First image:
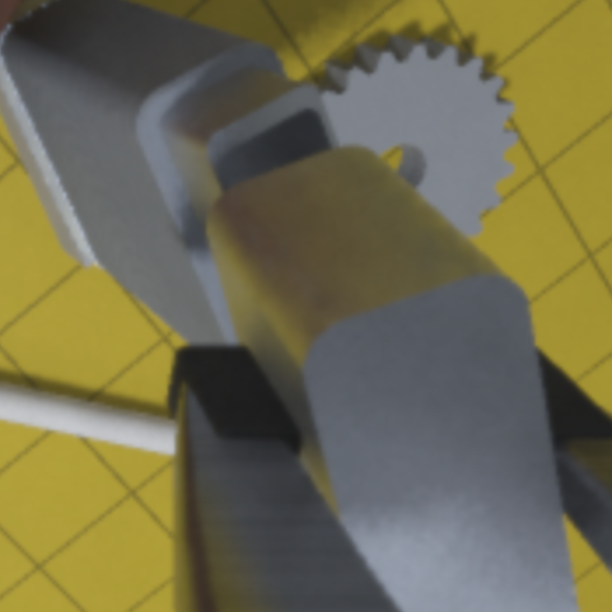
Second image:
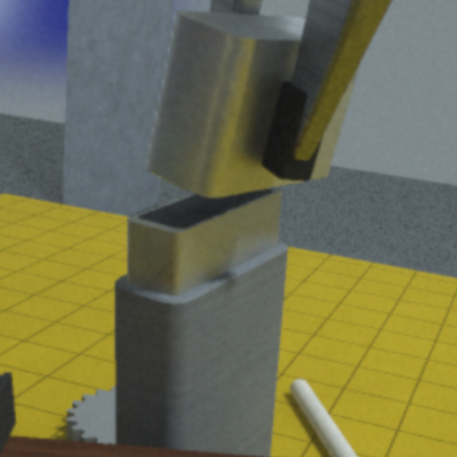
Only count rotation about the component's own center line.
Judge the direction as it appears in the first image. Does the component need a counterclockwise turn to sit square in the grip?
no
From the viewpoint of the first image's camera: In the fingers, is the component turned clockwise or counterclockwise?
counterclockwise
